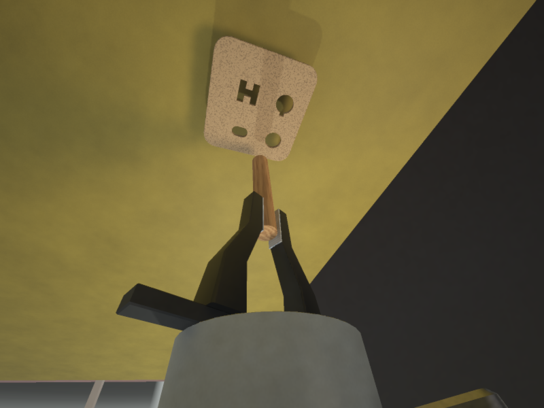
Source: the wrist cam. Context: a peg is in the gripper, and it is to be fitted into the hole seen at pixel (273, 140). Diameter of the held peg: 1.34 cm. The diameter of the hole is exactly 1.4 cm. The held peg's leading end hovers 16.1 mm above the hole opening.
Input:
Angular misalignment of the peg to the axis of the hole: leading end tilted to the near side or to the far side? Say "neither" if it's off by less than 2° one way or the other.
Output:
neither

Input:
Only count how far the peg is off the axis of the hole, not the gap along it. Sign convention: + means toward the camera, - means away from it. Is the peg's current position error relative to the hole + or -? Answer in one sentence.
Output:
The error is -.

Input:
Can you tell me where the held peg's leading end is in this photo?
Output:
(259, 162)

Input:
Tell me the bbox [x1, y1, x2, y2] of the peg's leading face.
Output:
[252, 155, 267, 168]

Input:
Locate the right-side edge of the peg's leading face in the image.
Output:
(267, 160)

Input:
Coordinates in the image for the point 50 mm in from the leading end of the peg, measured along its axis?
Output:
(262, 197)

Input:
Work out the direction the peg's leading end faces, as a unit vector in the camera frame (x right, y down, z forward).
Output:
[-0.07, -0.65, 0.75]

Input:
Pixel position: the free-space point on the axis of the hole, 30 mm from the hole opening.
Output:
(276, 156)

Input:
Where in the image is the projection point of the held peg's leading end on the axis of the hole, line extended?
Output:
(274, 148)

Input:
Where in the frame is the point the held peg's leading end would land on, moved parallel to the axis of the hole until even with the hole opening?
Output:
(259, 153)
